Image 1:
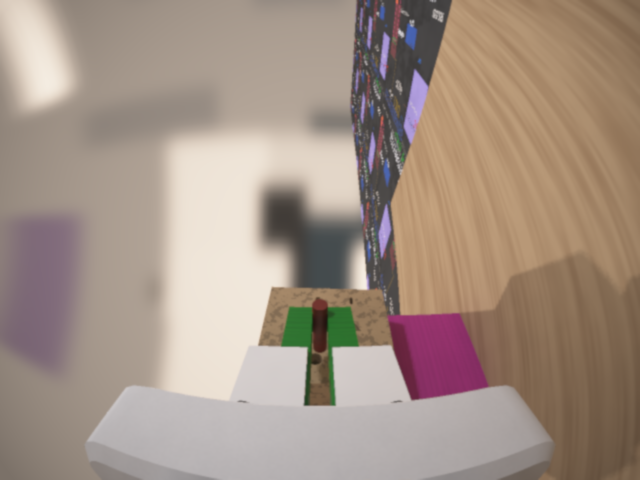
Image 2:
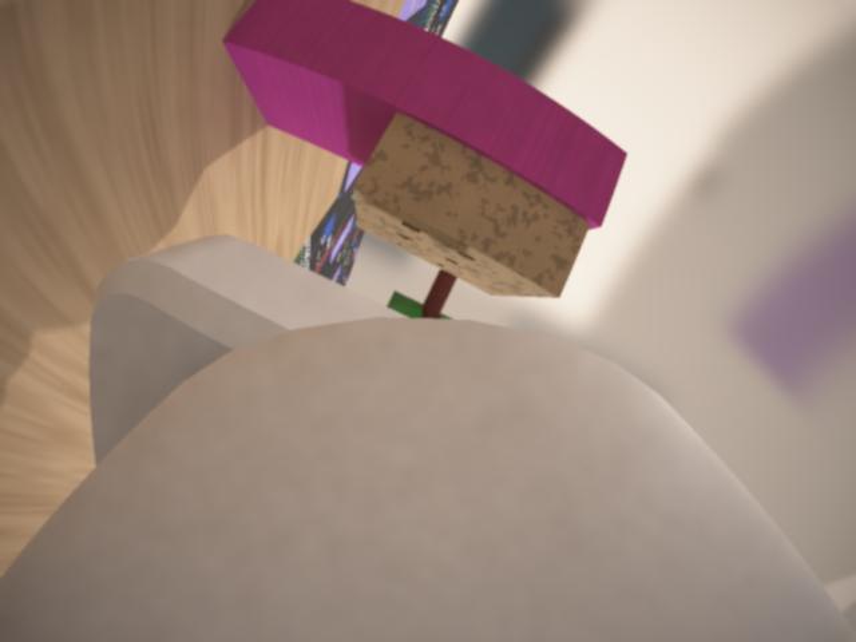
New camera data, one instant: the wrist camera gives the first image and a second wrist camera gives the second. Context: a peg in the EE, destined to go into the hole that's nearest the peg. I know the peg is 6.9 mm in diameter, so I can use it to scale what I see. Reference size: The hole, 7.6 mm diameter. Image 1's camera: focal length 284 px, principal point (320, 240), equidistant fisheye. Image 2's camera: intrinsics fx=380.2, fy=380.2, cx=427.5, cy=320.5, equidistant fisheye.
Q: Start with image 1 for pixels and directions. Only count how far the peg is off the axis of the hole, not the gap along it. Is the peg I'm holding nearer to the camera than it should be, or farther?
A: It's farther than it should be.
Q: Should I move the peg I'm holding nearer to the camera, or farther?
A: I should move it nearer.
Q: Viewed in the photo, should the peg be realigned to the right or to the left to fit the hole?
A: Left
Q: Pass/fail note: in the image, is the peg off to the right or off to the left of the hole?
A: Off to the right
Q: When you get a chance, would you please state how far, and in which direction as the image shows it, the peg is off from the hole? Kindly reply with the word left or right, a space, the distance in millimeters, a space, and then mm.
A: right 2.4 mm
